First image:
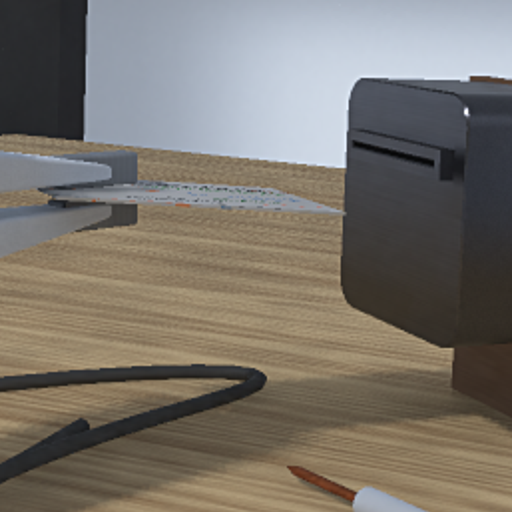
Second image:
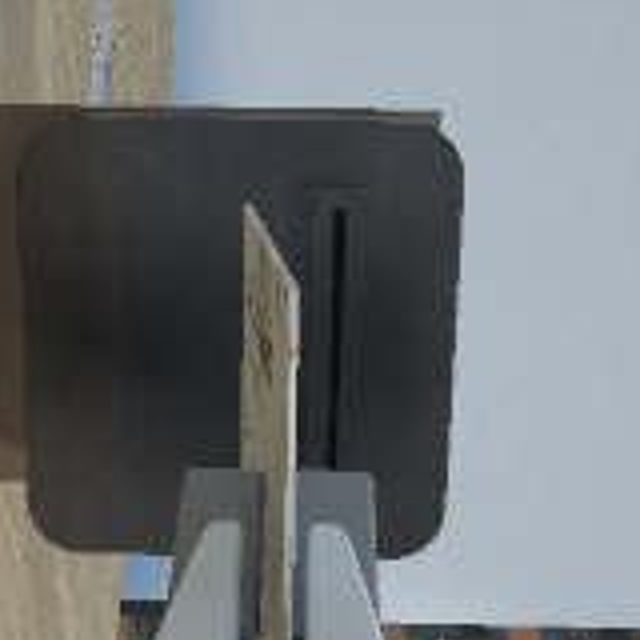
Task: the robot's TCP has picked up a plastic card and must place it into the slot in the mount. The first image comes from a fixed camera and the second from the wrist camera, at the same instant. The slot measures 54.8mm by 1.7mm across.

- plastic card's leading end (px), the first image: [307, 201]
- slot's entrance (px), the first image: [390, 153]
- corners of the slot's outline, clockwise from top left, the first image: [353, 141], [432, 161], [432, 166], [353, 146]
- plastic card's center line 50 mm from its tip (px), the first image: [153, 192]
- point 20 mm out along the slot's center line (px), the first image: [333, 153]
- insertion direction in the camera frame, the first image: [0.85, -0.02, 0.52]
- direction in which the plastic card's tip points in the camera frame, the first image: [0.85, 0.05, 0.53]
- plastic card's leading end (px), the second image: [245, 378]
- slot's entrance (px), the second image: [335, 367]
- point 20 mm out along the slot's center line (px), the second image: [340, 393]
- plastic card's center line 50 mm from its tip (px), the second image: [264, 469]
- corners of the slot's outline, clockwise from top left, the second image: [335, 214], [345, 215], [335, 510], [326, 510]
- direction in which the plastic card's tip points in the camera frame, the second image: [-0.04, -0.26, 0.96]
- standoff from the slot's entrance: 26.5 mm
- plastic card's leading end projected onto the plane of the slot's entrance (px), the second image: [249, 345]
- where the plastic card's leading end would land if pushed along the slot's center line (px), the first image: [383, 199]
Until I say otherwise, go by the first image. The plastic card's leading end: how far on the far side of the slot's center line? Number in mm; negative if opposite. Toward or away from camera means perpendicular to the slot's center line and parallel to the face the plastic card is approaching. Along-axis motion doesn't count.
5.6
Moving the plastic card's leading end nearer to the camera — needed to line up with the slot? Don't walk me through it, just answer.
yes
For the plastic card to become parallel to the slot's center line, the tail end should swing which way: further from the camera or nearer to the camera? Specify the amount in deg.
0°
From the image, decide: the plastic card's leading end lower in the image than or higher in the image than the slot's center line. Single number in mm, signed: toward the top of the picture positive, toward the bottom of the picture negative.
-14.6
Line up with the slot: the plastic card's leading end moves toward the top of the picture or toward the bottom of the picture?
up
